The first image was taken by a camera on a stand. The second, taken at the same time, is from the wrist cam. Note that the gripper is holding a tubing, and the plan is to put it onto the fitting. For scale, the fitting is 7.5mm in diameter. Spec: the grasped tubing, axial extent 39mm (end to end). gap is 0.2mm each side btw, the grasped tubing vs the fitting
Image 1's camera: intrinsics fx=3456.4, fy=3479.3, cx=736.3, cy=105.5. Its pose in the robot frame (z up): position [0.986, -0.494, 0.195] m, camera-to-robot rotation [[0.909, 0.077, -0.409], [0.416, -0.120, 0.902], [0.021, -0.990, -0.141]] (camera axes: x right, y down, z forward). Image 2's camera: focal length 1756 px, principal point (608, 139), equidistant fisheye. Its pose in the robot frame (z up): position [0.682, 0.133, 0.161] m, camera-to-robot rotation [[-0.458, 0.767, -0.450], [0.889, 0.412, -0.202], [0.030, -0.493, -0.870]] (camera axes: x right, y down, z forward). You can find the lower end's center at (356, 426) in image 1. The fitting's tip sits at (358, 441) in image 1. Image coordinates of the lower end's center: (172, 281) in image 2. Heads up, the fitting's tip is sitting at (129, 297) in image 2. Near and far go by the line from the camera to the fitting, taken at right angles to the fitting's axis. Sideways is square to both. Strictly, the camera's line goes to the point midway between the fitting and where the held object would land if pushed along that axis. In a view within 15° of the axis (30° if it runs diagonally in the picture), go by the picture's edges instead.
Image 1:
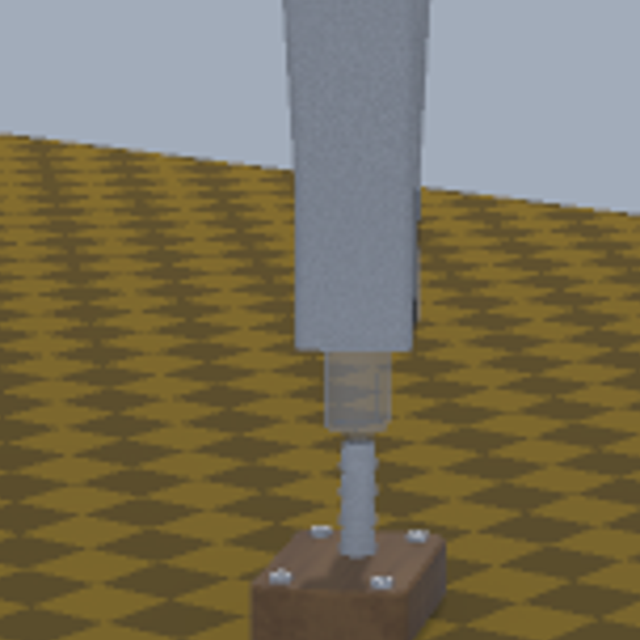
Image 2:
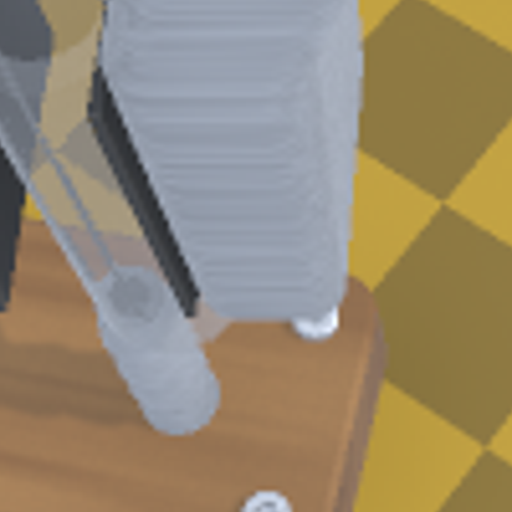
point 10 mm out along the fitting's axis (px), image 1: (358, 390)
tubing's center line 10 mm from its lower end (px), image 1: (356, 377)
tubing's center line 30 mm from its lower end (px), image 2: (78, 86)
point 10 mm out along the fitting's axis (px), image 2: (101, 242)
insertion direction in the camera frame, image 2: [-0.03, 0.49, 0.87]
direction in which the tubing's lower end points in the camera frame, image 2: [-0.01, 0.49, 0.87]
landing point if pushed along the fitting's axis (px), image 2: (176, 291)
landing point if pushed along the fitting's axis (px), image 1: (356, 436)
